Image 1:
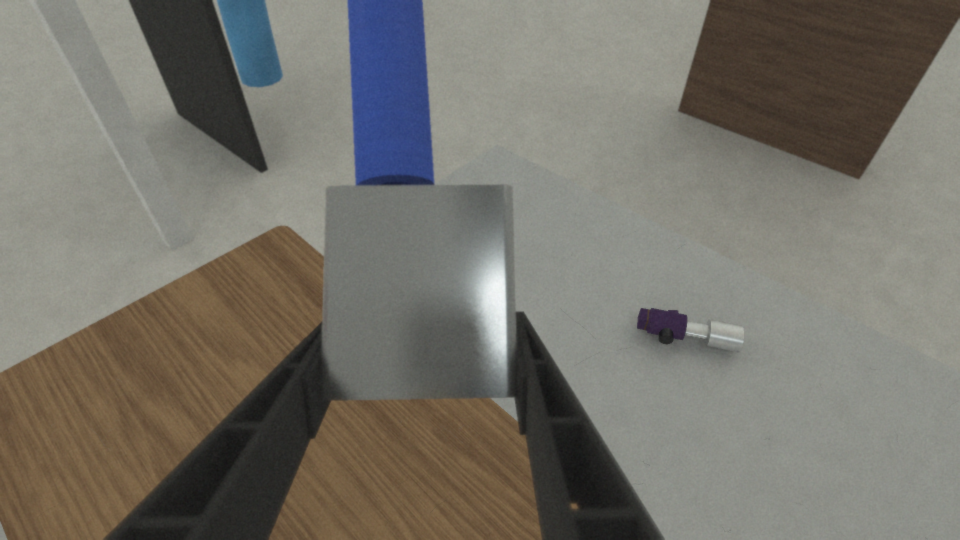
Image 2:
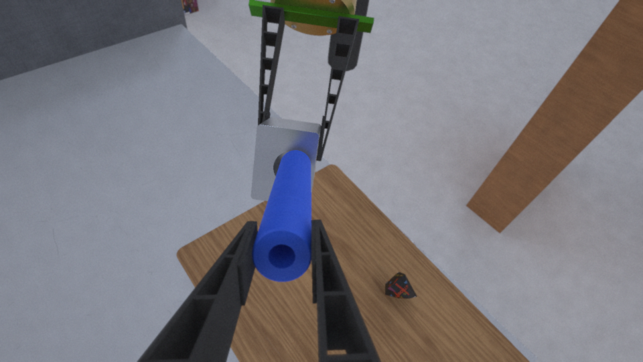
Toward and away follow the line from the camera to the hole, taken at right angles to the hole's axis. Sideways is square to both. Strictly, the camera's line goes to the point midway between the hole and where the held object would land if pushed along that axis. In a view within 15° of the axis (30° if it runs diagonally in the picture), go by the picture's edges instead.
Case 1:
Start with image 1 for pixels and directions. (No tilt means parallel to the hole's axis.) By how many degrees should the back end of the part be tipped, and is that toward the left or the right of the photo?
3°, toward the right.

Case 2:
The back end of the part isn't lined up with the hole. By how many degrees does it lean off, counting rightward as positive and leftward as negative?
-3°

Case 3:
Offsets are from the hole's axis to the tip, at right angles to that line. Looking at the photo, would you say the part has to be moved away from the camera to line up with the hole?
Yes

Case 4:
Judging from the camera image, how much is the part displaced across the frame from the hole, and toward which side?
4.3 mm toward the left

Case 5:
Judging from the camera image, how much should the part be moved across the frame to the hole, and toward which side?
4.3 mm toward the right
